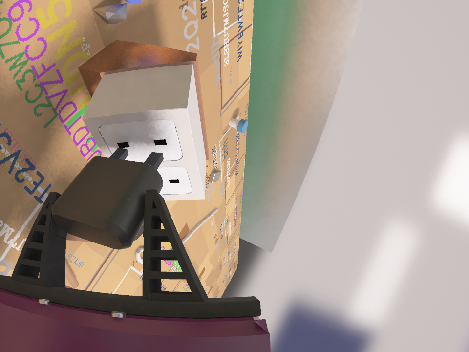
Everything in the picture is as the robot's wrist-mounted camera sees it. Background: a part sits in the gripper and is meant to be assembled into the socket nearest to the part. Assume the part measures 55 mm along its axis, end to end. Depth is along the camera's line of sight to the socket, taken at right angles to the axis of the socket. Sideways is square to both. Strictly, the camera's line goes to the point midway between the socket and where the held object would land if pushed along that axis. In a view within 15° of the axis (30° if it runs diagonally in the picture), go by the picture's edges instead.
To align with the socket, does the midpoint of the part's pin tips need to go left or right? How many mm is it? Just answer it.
0.5 mm left

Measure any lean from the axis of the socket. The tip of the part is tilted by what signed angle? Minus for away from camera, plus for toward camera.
-9°
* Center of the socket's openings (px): (141, 143)
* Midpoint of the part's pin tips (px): (140, 152)
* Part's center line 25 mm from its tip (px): (117, 183)
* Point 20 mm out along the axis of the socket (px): (135, 173)
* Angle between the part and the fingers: 30°
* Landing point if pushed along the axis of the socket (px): (141, 145)
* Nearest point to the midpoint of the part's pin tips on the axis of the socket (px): (139, 151)
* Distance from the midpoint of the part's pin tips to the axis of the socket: 1.1 mm
